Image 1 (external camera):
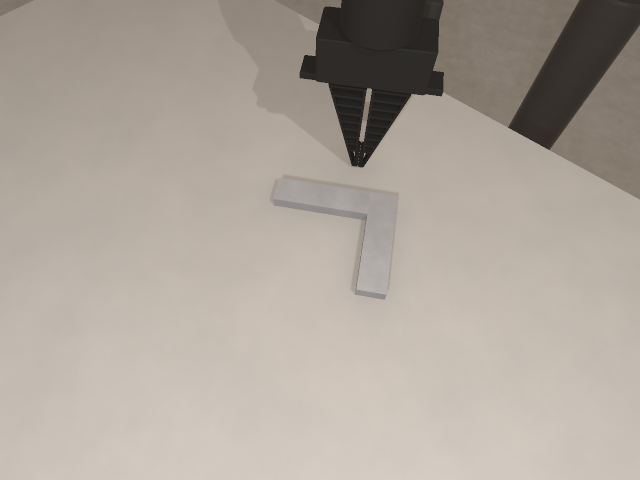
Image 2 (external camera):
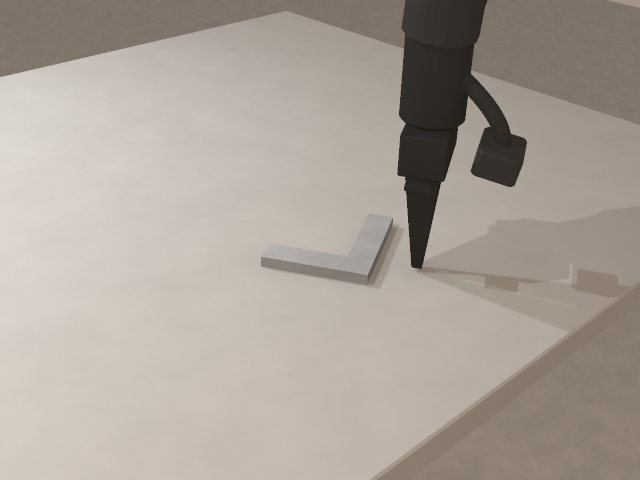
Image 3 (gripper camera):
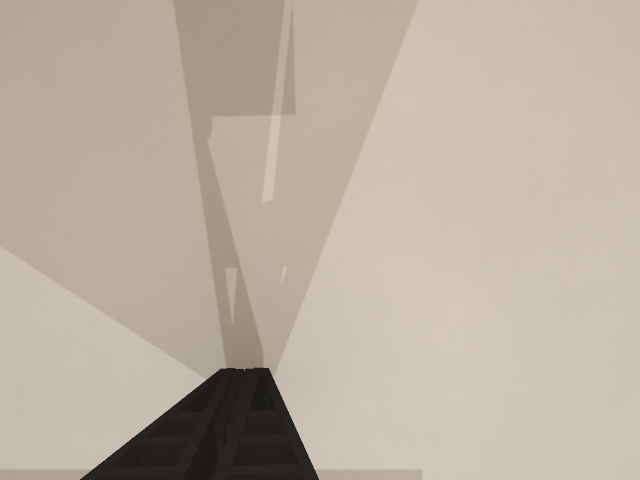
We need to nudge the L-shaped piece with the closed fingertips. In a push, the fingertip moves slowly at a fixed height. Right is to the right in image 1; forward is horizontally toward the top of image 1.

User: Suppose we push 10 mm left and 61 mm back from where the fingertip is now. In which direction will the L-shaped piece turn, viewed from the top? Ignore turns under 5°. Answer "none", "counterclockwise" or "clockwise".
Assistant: none
